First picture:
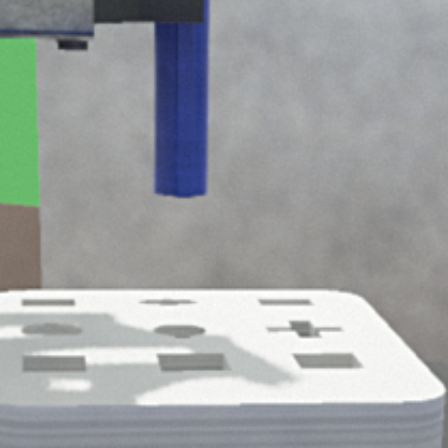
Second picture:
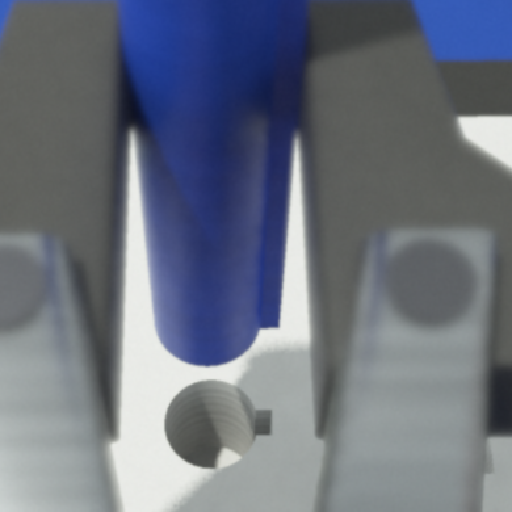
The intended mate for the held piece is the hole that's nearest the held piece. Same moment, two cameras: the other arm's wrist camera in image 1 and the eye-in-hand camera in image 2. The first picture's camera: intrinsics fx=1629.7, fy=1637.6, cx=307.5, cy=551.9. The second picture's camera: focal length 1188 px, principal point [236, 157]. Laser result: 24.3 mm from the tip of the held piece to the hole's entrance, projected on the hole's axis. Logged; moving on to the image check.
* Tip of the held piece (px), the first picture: [180, 192]
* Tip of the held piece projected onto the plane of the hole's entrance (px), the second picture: [210, 423]
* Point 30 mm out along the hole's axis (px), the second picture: [207, 285]
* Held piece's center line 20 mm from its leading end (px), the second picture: [204, 192]
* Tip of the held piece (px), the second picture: [207, 317]
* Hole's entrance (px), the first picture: [179, 329]
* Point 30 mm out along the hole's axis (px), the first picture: [180, 159]
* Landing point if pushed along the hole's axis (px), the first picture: [179, 329]
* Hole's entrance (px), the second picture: [211, 423]

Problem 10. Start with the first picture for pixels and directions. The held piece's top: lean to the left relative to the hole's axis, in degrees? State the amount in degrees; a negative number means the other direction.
0.0
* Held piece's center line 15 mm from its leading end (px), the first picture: [181, 103]
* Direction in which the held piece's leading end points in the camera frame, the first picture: [-0.03, 0.93, 0.36]
